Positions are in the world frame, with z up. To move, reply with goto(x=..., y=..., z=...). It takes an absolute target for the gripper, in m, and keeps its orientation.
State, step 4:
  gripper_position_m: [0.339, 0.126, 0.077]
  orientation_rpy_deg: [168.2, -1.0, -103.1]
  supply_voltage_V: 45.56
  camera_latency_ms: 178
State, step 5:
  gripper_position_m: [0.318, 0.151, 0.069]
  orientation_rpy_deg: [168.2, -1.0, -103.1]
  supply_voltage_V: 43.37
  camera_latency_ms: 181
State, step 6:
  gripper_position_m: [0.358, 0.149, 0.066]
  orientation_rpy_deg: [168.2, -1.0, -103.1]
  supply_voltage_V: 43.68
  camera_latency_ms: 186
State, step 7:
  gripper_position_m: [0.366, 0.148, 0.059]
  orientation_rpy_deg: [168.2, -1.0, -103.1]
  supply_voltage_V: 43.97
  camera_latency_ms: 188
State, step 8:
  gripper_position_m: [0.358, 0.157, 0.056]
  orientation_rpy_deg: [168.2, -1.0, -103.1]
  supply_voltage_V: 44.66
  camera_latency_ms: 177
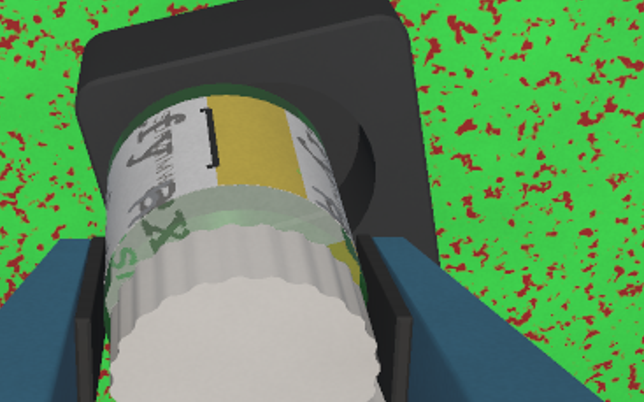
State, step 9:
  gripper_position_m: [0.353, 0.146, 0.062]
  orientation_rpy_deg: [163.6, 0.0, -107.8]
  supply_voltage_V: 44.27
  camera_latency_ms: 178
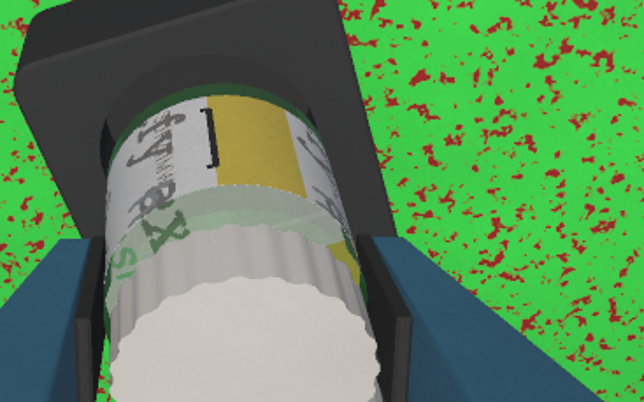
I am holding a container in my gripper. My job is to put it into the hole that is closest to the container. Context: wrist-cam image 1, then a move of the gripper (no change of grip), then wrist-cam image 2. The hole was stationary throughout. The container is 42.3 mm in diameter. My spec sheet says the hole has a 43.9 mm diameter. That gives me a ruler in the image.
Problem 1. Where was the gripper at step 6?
[0.358, 0.149, 0.066]
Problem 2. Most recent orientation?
[163.6, 0.0, -107.8]
